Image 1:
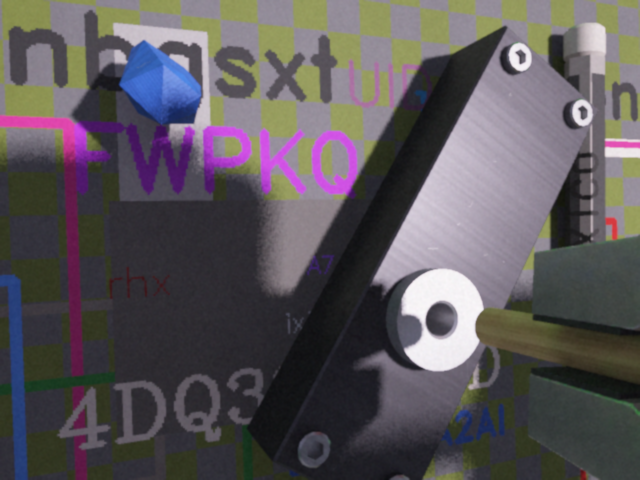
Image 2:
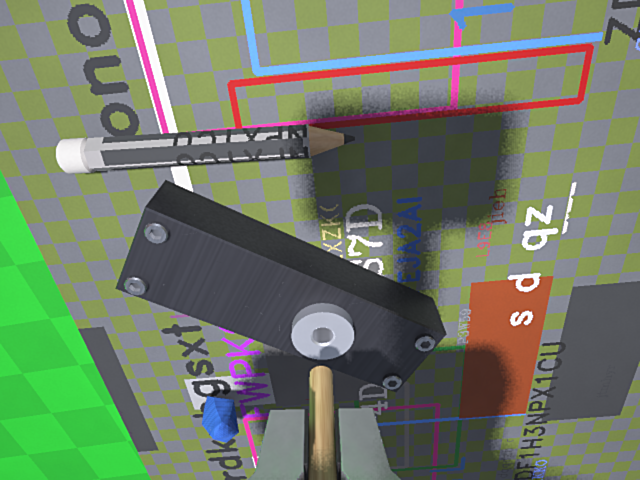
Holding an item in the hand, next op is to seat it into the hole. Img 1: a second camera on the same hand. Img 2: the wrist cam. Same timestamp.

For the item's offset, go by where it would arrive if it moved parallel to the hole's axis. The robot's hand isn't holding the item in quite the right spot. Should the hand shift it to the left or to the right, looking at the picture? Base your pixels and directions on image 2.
It should shift it to the right.
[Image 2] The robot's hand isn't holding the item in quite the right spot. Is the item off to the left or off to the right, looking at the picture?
It's off to the left.
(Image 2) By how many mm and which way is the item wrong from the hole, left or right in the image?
0.8 mm left
